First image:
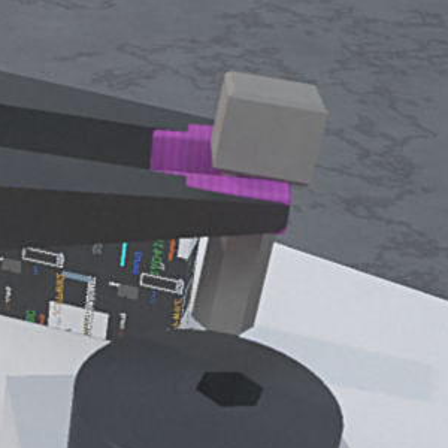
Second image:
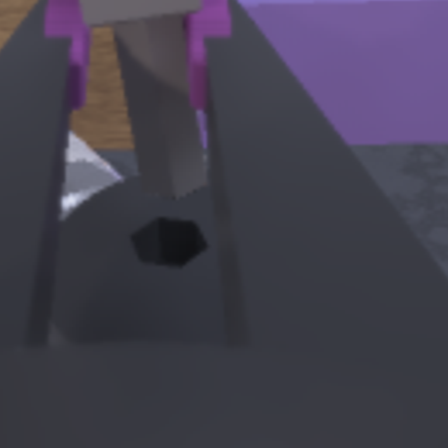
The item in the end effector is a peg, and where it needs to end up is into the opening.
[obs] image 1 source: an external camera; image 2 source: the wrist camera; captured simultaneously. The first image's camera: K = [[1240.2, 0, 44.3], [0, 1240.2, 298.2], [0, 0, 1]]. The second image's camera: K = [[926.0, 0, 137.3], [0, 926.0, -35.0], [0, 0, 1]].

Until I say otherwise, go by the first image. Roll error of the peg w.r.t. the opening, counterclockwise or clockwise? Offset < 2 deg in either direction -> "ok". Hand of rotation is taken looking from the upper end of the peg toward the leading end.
Clockwise

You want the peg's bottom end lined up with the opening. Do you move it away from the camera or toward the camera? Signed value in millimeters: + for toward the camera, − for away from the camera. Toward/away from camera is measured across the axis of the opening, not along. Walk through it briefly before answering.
The first image: leading end at (221, 324), opening at (229, 388)
The second image: leading end at (175, 181), opening at (168, 241)
Let g be the gap along the axis, d the offset away from the first image's camera, and s the offset to the right in the first image
s ≈ -4.2 mm
In the first image it looks 13.3 mm out along the axis: 0.84 g + 0.54 d = 13.3
In the second image it looks 1.7 mm across the axis (right is positive): -0.99 d + 0.11 s = 1.7
Solving: g = 17.2 mm, d = -2.2 mm
Answer: -2.2

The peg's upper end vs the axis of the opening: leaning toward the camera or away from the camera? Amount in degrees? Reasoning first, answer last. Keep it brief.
If it were straight, the peg would be seen about 60° from end-on
It's seen about 67° from end-on
Its upper end leans 67 - 60 = 7° away from the camera, so its leading end points toward the camera
Answer: Away, 7 deg

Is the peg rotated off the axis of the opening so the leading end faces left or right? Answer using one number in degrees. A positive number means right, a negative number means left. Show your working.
Leading end at (221, 324)
50 mm back along its center line: (273, 98)
If it were straight, that would be at (259, 104)
The difference has a component of 12.4 px right
At about 5.13 px/mm, that's 12.4 / 5.13 = 2.4 mm
Its upper end leans asin(2.4 / 50) = 3° that way, so its leading end points left
Answer: -3

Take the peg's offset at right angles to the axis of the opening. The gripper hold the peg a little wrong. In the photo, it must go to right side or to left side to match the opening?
Right side

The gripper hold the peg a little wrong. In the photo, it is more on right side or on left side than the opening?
Left side

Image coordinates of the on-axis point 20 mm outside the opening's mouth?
(243, 311)

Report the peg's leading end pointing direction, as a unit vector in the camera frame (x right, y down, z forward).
[-0.15, 0.90, 0.40]

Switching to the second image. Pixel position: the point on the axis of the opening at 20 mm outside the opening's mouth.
(164, 155)

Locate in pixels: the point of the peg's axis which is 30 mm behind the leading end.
(149, 32)

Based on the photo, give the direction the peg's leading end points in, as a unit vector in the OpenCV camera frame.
[0.16, 0.93, 0.32]

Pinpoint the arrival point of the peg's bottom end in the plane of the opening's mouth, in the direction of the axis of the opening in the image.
(178, 256)

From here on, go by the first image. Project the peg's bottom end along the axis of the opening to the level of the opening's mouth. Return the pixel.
(210, 390)

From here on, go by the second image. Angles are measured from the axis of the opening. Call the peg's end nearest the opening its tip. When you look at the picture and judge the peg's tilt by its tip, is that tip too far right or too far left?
The tip is too far right.

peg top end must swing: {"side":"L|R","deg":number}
{"side":"R","deg":6}

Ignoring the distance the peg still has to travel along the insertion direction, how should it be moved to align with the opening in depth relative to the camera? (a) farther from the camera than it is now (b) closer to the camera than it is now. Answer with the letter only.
a

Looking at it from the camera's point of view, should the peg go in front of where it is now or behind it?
behind
